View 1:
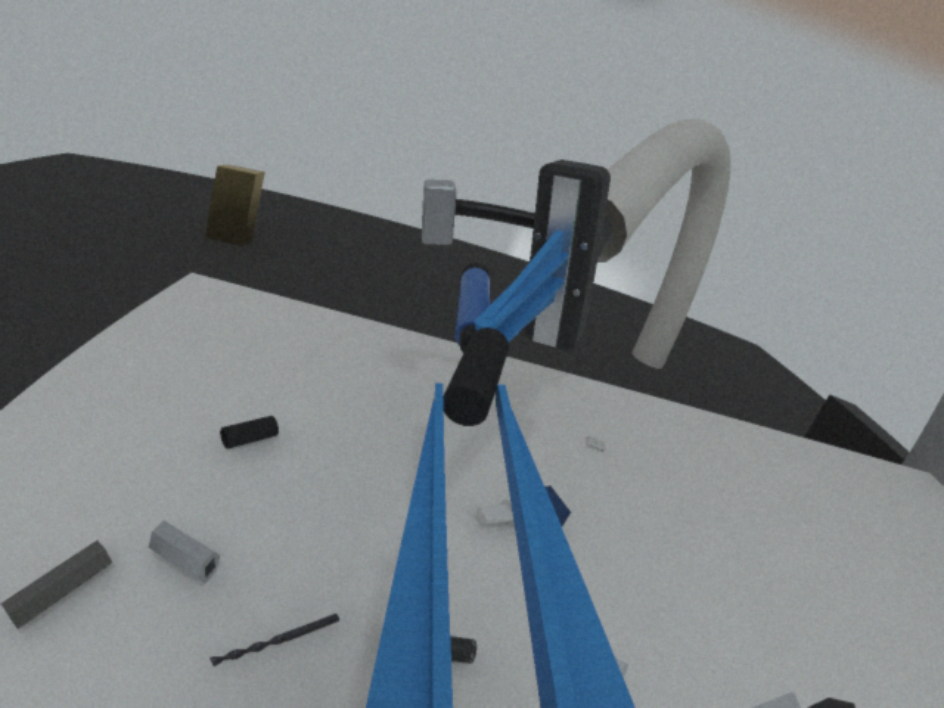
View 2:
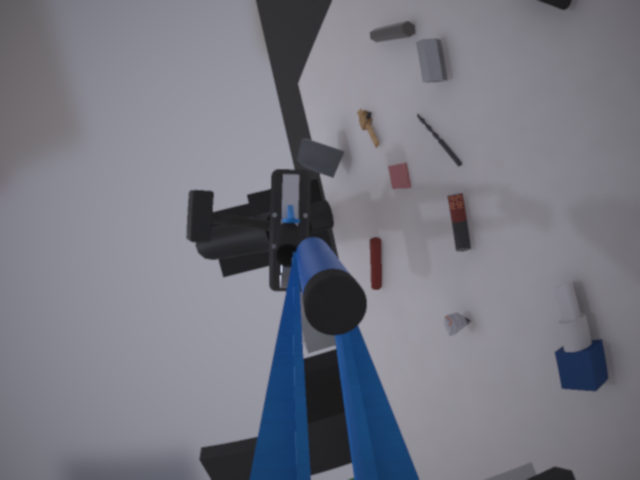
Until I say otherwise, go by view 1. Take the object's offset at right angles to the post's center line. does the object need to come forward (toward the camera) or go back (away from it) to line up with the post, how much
back, 11.8 mm
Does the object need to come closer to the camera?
No.
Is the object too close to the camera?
Yes.
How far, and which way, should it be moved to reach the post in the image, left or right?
7.2 mm left
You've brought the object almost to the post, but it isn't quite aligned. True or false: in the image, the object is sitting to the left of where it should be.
False
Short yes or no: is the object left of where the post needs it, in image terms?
No
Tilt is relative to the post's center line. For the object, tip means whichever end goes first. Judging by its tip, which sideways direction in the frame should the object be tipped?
Left
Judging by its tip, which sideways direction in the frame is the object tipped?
Right
